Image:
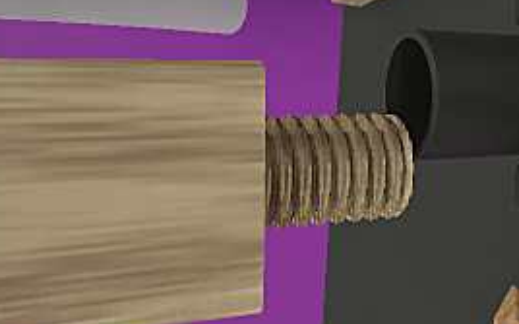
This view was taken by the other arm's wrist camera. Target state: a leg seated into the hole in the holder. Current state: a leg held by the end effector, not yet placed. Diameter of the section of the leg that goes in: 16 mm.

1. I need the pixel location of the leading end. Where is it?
[393, 165]
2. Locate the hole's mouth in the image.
[407, 94]
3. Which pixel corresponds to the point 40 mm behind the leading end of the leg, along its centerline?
[79, 183]
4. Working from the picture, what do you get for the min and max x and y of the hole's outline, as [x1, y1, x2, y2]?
[385, 37, 432, 152]
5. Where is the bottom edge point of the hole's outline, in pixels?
[408, 152]
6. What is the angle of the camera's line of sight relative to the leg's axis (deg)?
66°
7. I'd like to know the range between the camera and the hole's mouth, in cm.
11.6 cm
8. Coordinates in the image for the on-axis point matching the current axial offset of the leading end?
[397, 94]
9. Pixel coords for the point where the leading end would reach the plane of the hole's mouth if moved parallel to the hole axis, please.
[403, 164]
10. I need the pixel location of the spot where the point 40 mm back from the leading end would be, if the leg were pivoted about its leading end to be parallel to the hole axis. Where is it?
[79, 182]
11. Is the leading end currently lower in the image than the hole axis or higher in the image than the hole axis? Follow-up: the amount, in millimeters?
Lower, 10.5 mm
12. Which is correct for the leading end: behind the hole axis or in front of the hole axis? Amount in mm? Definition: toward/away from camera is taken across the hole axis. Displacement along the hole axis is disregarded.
Behind, 2.1 mm
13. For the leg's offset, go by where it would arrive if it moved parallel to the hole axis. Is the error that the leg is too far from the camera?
Yes
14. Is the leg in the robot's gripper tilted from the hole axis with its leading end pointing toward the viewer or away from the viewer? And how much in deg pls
Away, 1°
